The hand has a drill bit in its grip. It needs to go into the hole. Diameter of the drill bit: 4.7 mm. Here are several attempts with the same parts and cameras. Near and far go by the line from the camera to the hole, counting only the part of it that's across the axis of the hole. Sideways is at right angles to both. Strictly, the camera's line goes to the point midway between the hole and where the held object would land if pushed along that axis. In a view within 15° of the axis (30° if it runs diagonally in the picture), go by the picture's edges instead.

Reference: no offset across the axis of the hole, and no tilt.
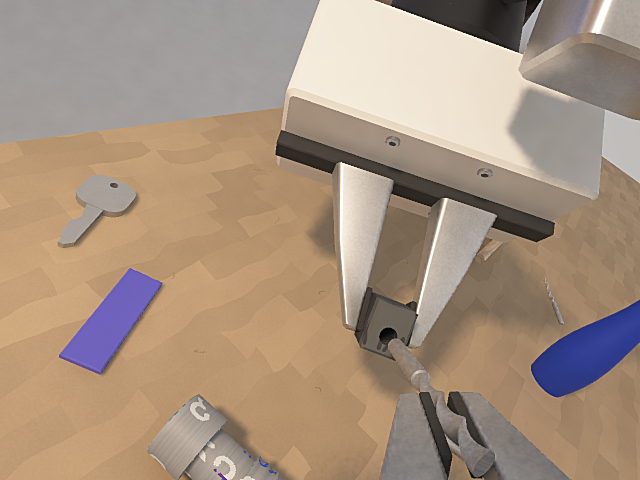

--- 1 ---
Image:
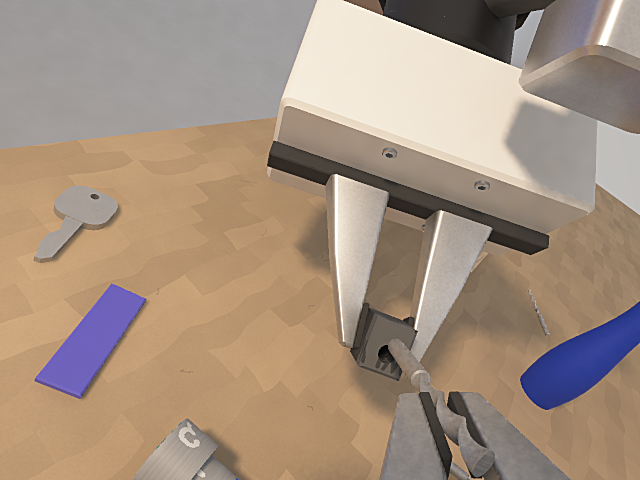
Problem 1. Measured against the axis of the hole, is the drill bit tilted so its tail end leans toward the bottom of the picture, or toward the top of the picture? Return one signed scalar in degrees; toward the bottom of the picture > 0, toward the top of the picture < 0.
1

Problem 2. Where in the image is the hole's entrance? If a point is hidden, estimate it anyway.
[387, 354]

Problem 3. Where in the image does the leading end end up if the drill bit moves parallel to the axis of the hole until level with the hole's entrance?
[390, 341]

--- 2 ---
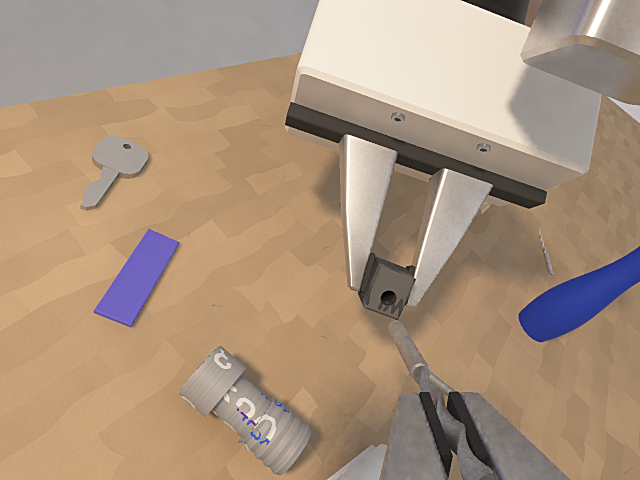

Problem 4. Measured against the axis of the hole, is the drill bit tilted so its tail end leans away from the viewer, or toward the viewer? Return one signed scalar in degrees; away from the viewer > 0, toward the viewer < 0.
0

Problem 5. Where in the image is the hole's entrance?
[388, 298]

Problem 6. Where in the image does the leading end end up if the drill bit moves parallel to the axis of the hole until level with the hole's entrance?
[378, 297]

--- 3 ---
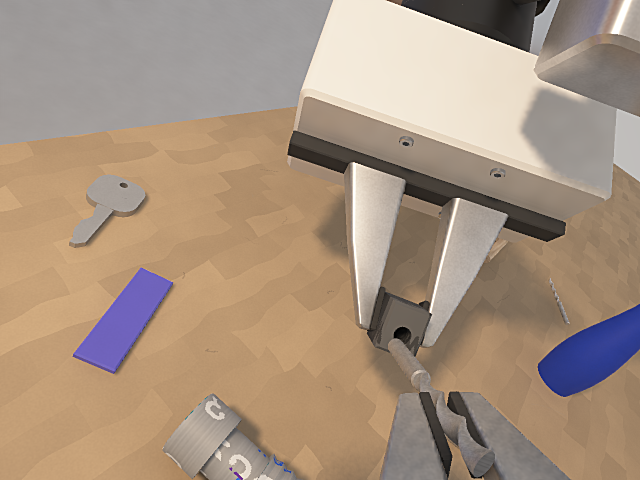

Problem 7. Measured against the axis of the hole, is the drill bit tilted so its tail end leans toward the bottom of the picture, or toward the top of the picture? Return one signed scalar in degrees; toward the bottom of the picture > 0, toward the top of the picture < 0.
0

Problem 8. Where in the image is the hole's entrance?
[402, 335]

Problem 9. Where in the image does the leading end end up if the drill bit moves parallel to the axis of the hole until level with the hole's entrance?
[388, 336]

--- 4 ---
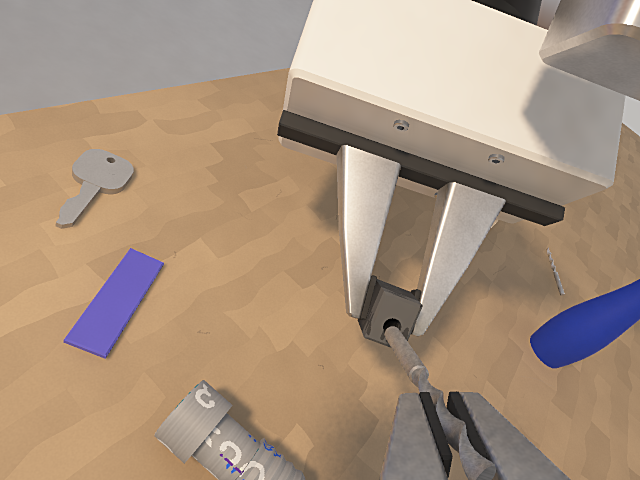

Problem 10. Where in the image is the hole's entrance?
[392, 327]

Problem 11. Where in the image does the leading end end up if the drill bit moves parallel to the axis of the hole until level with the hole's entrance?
[385, 322]

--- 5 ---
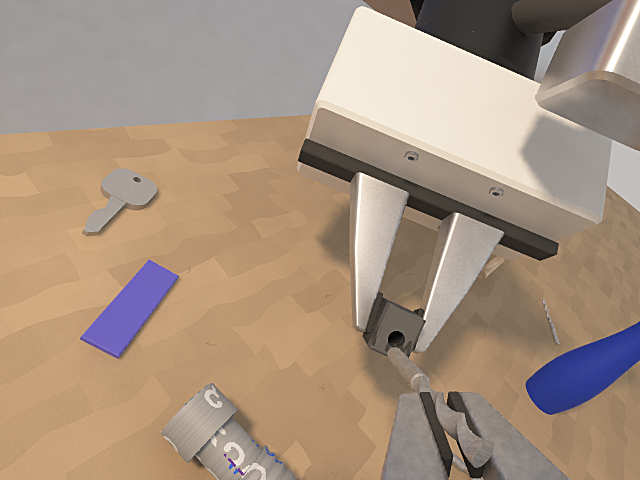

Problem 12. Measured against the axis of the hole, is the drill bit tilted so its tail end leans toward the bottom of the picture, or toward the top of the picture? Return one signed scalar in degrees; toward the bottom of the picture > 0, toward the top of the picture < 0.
-3

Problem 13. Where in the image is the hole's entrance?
[396, 339]

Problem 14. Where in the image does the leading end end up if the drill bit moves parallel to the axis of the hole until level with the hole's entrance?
[383, 339]

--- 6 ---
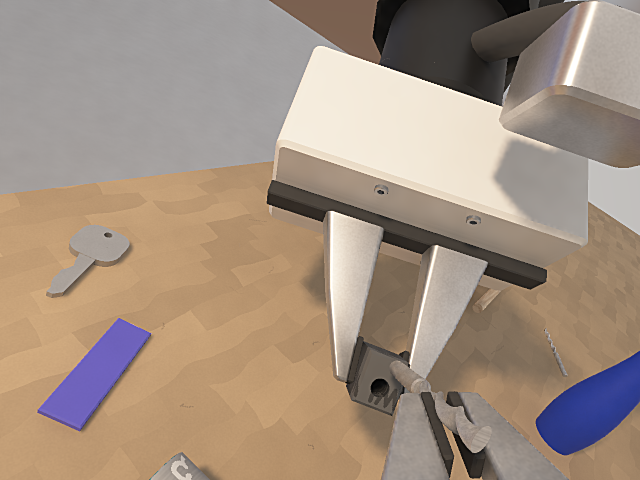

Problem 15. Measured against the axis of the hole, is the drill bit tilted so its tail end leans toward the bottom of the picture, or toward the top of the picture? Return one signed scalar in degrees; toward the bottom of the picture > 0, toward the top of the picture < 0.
-3

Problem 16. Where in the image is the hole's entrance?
[380, 388]

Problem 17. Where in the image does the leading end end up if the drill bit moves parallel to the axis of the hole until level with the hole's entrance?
[392, 363]

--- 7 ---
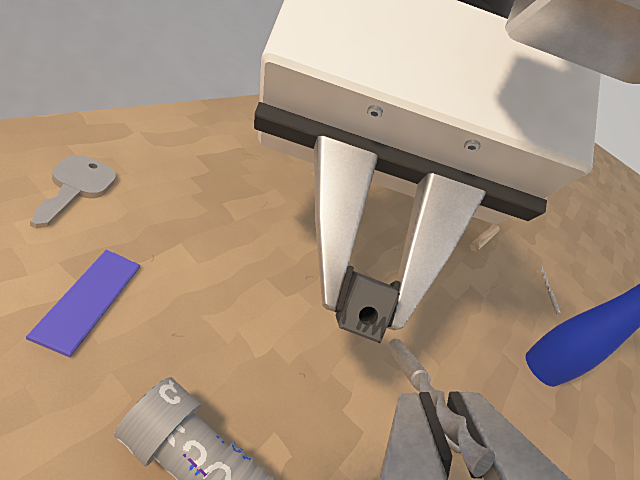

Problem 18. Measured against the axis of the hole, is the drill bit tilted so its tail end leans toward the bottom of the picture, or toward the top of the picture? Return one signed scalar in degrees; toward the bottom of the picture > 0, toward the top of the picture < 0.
-1

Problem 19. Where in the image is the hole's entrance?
[368, 316]

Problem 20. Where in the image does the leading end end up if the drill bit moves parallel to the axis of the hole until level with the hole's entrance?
[392, 341]
